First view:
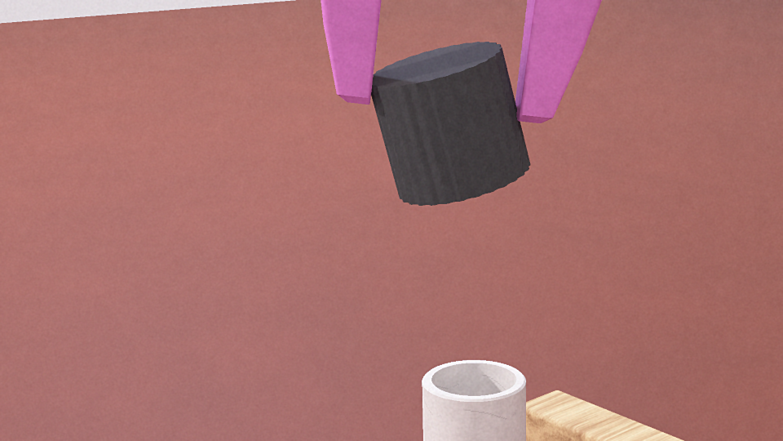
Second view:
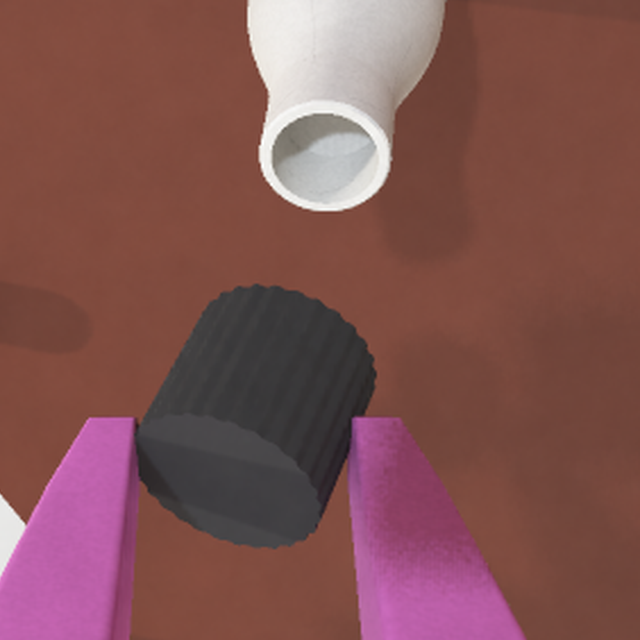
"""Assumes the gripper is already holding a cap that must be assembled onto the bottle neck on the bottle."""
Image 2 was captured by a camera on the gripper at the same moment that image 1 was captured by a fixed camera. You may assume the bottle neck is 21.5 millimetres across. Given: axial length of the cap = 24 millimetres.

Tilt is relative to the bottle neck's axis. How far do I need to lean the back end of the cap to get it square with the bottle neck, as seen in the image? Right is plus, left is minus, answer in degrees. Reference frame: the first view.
13°

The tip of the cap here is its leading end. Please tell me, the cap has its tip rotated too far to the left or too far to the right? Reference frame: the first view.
Too far to the right.

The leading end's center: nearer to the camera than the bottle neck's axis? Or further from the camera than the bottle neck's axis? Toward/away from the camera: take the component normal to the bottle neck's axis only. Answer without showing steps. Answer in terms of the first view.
nearer

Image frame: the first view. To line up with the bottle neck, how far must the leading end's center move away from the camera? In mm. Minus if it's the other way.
+2

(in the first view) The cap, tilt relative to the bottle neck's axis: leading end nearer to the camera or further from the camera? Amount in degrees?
further, 2 degrees

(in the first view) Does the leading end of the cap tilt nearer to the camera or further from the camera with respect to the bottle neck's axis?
further

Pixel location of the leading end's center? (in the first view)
(464, 179)

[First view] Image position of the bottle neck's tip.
(473, 379)

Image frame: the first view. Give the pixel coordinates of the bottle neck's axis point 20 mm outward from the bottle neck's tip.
(473, 287)

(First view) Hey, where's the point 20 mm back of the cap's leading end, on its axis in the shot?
(439, 83)

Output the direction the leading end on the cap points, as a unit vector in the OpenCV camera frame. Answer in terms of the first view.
[0.26, 0.92, 0.30]

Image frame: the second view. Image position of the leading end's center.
(286, 357)

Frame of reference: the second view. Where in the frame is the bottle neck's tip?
(324, 160)

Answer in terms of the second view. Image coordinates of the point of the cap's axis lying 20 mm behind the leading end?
(235, 462)

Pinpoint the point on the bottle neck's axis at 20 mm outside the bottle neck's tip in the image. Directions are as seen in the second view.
(313, 240)

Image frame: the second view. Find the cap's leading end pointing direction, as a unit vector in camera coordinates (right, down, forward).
[0.36, -0.75, 0.55]

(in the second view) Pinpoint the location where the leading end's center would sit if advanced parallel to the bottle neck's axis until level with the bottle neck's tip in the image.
(313, 169)

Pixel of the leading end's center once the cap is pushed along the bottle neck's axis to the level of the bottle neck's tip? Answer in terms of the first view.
(466, 382)
